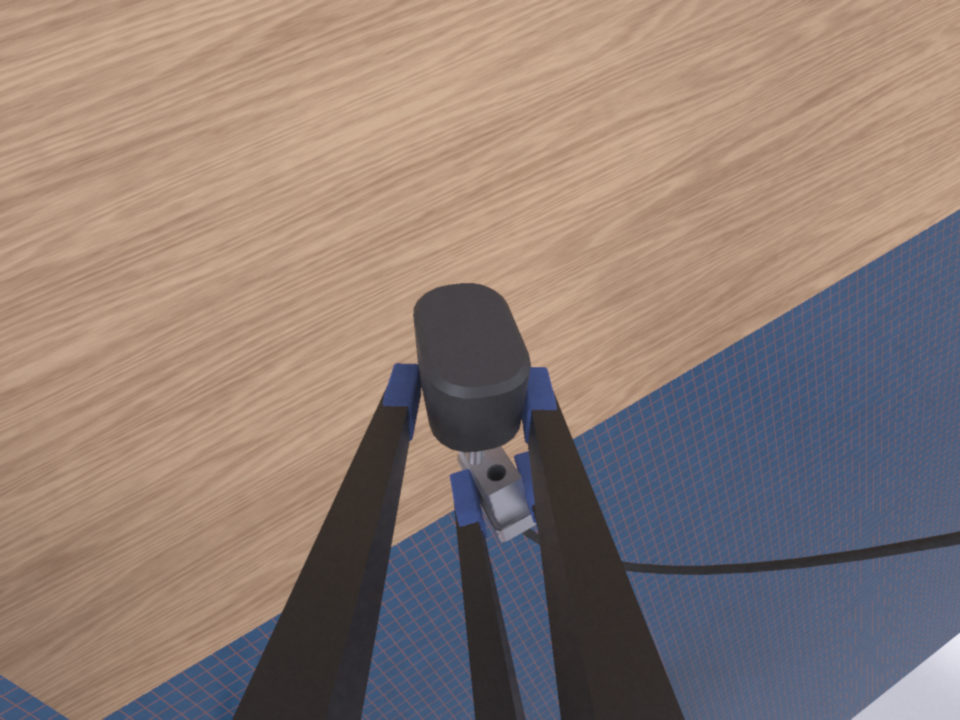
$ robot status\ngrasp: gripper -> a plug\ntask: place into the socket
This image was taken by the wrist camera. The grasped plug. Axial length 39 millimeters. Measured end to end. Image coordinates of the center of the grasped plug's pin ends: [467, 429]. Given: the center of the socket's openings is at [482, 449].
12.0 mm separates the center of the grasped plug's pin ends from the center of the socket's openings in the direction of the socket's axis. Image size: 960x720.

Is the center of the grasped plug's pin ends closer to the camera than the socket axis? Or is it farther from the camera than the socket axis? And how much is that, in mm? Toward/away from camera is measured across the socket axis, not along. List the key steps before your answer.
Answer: Tip at [467, 429], socket at [482, 449]
Gap along the axis ≈ 12.0 mm
Pushed straight in, it lands at [476, 454]
Its miss has a component of 2.5 px closer to the camera
Scale that way ≈ 2.68 px/mm
Offset = 2.5 / 2.68 = 0.9 mm
Answer: 0.9 mm closer
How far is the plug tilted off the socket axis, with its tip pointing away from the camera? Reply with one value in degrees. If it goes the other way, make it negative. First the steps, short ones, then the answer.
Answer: If it were straight, the plug would be seen about 42° from end-on
It's seen about 34° from end-on
Its back end leans 42 - 34 = 8° closer to the camera, so its tip points farther from the camera
Answer: 8
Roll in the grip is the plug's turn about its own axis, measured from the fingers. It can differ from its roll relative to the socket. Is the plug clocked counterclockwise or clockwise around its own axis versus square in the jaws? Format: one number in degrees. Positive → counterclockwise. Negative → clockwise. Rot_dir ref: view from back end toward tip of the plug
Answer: 14
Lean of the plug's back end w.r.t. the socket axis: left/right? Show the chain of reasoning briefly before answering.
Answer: Tip at [467, 429]
30 mm back along its center line: [468, 355]
If it were straight, that would be at [438, 349]
The difference has a component of 26.5 px right
At about 4.26 px/mm, that's 26.5 / 4.26 = 6.2 mm
Its back end leans asin(6.2 / 30) = 12° that way, so its tip points left
Answer: right
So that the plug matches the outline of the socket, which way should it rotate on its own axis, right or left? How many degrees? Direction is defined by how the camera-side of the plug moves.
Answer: 12° right
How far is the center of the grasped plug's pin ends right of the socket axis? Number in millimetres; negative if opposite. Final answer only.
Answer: -2.1
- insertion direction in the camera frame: [0.22, 0.73, 0.65]
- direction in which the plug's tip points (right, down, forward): [-0.02, 0.68, 0.74]
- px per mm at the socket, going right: 3.4
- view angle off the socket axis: 39°
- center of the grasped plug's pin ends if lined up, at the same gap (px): [473, 424]
